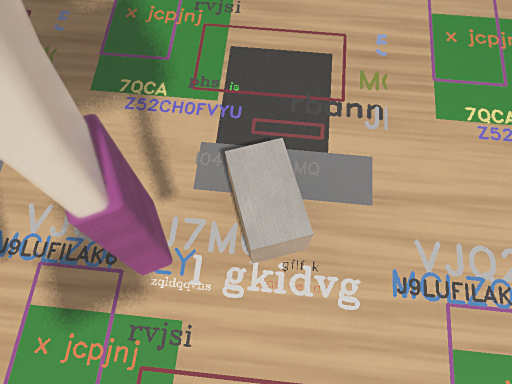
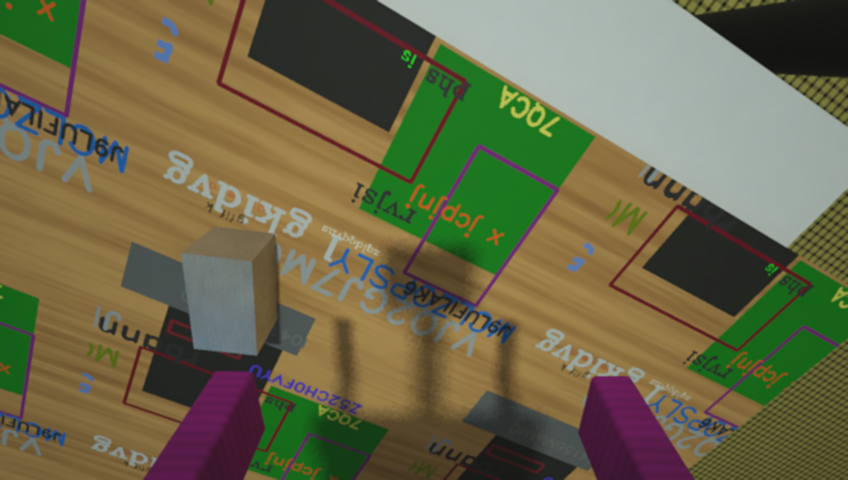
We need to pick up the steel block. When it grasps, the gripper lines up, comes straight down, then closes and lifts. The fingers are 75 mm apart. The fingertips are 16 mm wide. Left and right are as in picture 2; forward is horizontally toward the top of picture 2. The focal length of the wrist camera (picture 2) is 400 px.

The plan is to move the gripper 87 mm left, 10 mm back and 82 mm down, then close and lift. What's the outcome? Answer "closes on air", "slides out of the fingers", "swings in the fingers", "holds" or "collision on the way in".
holds

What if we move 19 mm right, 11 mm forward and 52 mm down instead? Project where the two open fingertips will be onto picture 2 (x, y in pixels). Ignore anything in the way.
[369, 257] and [590, 259]

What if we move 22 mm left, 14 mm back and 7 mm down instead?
[199, 419] and [482, 422]

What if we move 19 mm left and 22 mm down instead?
[224, 339] and [489, 342]

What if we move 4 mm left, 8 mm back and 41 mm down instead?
[300, 323] and [525, 326]

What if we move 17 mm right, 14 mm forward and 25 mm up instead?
[290, 460] and [757, 465]

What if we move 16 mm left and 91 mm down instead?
[302, 237] and [473, 240]

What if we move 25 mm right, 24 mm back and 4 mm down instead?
[374, 456] and [657, 460]
